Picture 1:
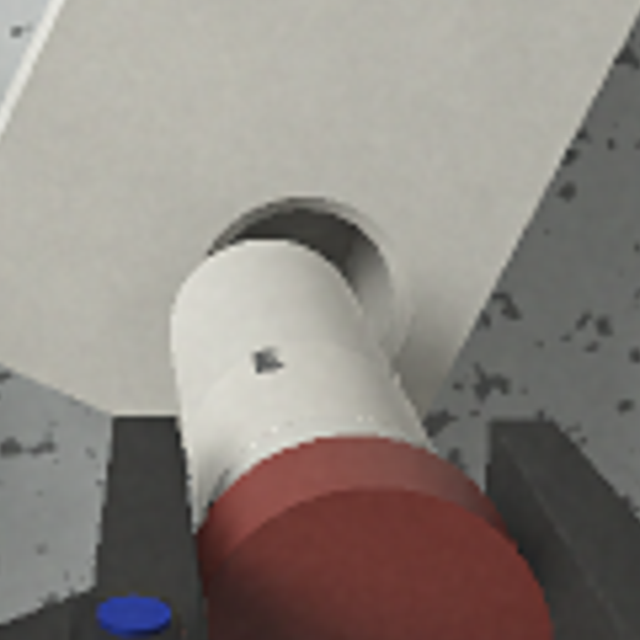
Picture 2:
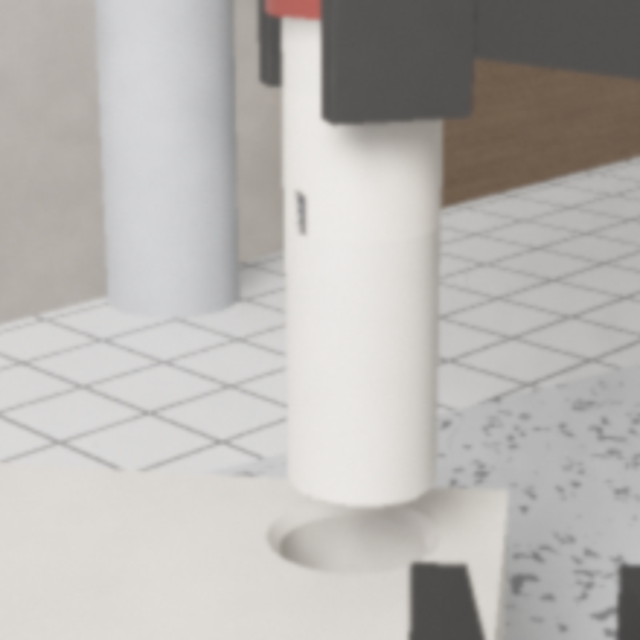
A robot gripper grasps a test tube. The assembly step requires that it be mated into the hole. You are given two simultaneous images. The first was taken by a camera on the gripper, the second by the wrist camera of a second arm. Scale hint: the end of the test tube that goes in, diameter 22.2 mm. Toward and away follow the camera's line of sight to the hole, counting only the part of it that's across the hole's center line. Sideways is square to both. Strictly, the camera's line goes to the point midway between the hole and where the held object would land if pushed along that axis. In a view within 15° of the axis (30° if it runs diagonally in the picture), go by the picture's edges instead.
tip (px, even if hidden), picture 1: [264, 328]

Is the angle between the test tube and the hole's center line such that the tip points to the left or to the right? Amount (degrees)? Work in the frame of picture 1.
0°
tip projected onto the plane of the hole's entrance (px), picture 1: [255, 300]
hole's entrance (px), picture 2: [353, 534]
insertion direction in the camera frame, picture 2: [0.01, 0.96, 0.28]
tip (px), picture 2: [362, 480]
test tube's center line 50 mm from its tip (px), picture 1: [318, 495]

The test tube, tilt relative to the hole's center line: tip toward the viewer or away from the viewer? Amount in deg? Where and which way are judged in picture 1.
0°
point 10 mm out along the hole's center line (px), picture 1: [312, 327]
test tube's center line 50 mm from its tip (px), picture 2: [362, 152]
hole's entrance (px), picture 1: [302, 303]

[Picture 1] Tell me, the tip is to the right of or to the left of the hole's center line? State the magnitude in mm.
left, 5.4 mm

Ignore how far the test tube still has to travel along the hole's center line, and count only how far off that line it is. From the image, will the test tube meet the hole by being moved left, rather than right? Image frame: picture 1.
No
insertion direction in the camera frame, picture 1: [0.02, -0.18, 0.98]

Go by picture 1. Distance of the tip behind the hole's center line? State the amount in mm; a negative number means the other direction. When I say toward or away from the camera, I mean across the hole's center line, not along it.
-2.4

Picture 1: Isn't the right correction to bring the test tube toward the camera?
No
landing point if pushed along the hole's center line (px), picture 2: [362, 551]
